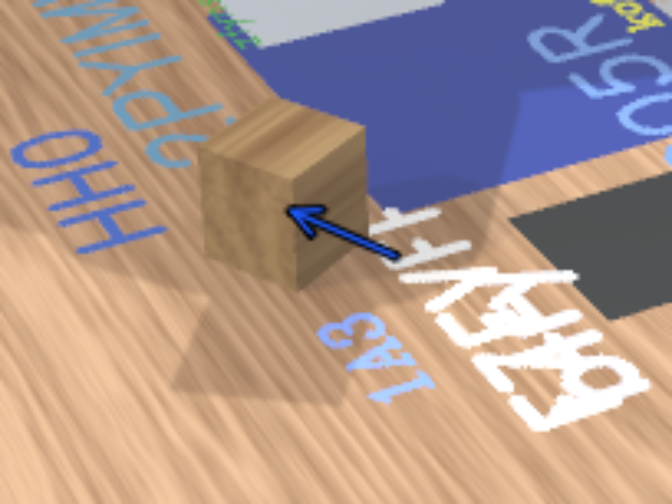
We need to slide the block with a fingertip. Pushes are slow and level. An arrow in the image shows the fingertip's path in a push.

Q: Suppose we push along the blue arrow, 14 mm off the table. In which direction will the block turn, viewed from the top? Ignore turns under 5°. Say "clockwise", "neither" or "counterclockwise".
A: clockwise
